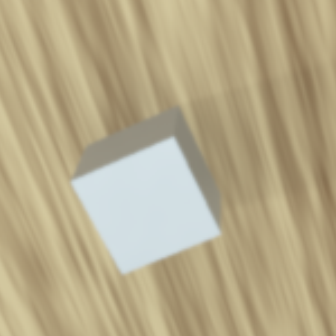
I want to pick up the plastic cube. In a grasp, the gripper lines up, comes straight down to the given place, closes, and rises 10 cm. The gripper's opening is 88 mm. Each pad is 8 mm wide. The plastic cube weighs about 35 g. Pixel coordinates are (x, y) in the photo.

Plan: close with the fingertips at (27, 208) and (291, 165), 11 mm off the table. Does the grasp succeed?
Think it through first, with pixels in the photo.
Way in: clear.
The fingers overlap it by 23 mm from their tips.
Width at the pads: 36 mm
Once gripped, the pads press on it about 15° from head-on.
Weight: about 35 g
Center of mass: (150, 188), 2 mm horizontally from the middle of where it's gripped
The pads can hold that.
Answer: Yes.
